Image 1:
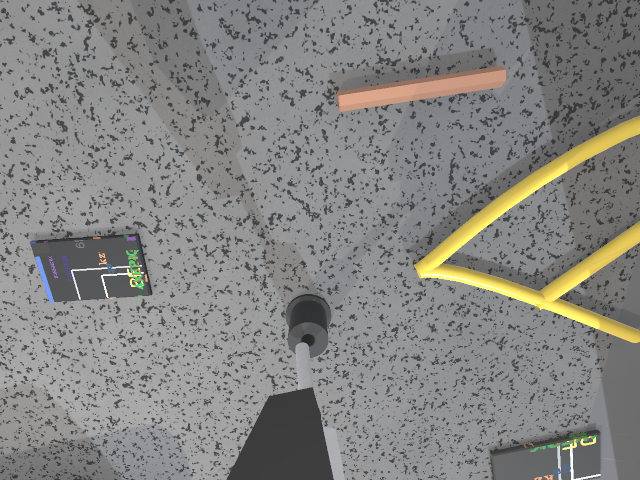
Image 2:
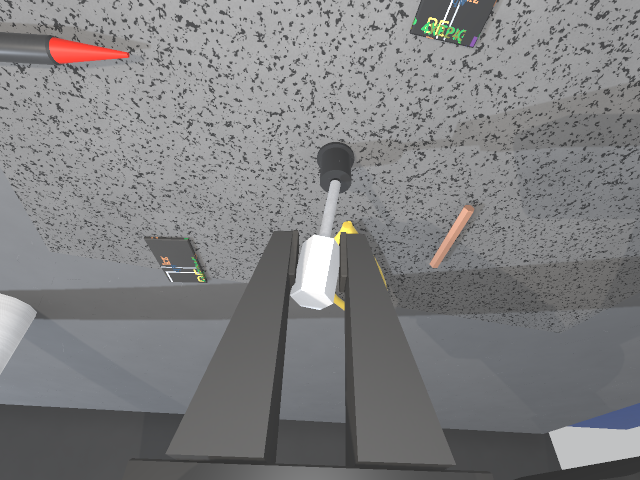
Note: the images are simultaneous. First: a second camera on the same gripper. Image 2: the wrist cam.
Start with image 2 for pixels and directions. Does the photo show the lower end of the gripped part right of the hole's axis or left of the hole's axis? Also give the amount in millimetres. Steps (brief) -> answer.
Tip at [335, 183], hole at [335, 182]
Gap along the axis ≈ 3.5 mm
Pushed straight in, it lands at [335, 178]
Its miss has a component of 0.1 px left
Scale that way ≈ 2.11 px/mm
Offset = 0.1 / 2.11 = 0.0 mm
Answer: 0.0 mm
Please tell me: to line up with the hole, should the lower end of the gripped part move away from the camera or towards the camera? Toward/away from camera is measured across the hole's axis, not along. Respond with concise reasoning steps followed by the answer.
Image 2: tip at [335, 183], hole at [335, 182]
Image 1: tip at [302, 347], hole at [308, 340]
Let g be the gap along the axis, d the offset away from image 2's camera, and s the offset to the right in image 2
s ≈ 0.0 mm
In image 2 it looks 0.6 mm out along the axis: 0.65 g + 0.76 d = 0.6
In image 1 it looks -2.1 mm across the axis (right is positive): 0.95 d - 0.31 s = -2.1
Solving: g = 3.5 mm, d = -2.2 mm
Answer: away
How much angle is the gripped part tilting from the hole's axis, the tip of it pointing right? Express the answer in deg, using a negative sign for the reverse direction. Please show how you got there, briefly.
Tip at [335, 183]
50 mm back along its center line: [316, 275]
If it were straight, that would be at [335, 273]
The difference has a component of 19.5 px left
At about 2.67 px/mm, that's 19.5 / 2.67 = 7.3 mm
Its rear end leans asin(7.3 / 50) = 8° that way, so its tip points right
Answer: 8
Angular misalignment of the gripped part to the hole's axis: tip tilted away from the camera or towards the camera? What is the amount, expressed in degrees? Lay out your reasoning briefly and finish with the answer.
If it were straight, the gripped part would be seen about 41° from end-on
It's seen about 45° from end-on
Its rear end leans 45 - 41 = 4° away from the camera, so its tip points towards the camera
Answer: 4° towards
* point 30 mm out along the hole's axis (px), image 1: [307, 401]
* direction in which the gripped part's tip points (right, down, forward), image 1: [-0.11, -0.41, 0.91]
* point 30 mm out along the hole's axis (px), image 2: [335, 229]
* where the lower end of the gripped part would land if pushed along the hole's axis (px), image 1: [302, 342]
